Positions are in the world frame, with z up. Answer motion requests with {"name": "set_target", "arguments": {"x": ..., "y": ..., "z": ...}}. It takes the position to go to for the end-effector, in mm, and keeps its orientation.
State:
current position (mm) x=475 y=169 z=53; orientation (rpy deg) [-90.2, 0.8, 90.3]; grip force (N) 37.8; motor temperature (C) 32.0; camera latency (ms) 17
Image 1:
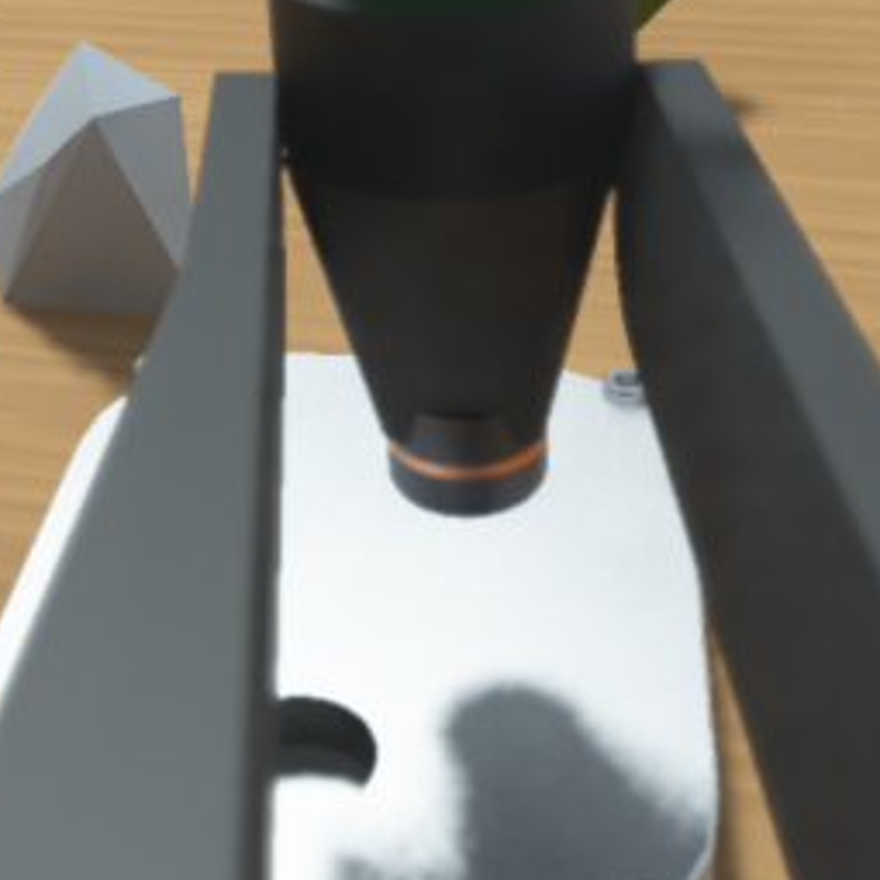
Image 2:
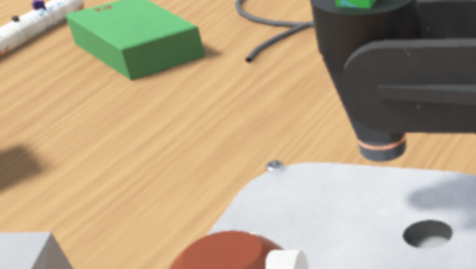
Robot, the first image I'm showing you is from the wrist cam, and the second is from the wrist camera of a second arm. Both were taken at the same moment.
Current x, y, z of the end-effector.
x=475 y=169 z=53
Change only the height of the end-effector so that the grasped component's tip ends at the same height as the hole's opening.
{"name": "set_target", "arguments": {"x": 475, "y": 169, "z": 36}}
